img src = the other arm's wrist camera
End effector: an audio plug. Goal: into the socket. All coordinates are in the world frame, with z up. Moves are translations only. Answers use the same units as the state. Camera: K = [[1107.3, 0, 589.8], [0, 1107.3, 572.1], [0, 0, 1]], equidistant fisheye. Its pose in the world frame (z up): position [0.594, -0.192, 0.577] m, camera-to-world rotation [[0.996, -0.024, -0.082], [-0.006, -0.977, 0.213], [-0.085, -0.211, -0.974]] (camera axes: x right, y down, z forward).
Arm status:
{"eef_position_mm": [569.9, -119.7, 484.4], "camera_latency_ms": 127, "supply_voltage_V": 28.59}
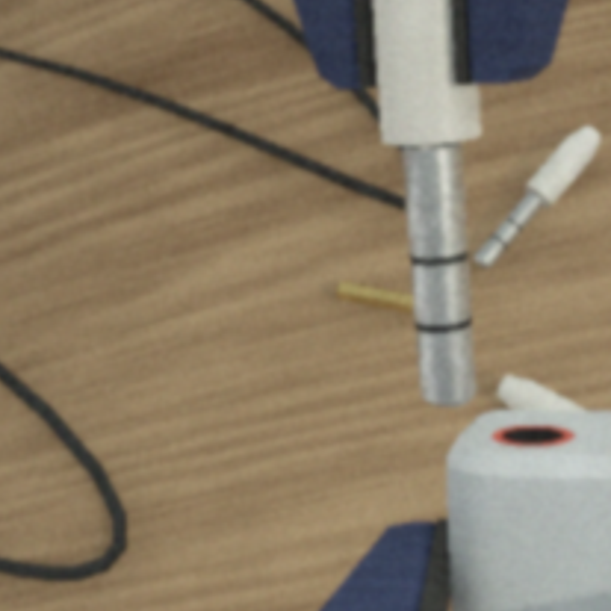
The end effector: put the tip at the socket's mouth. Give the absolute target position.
[579.7, -124.6, 485.3]
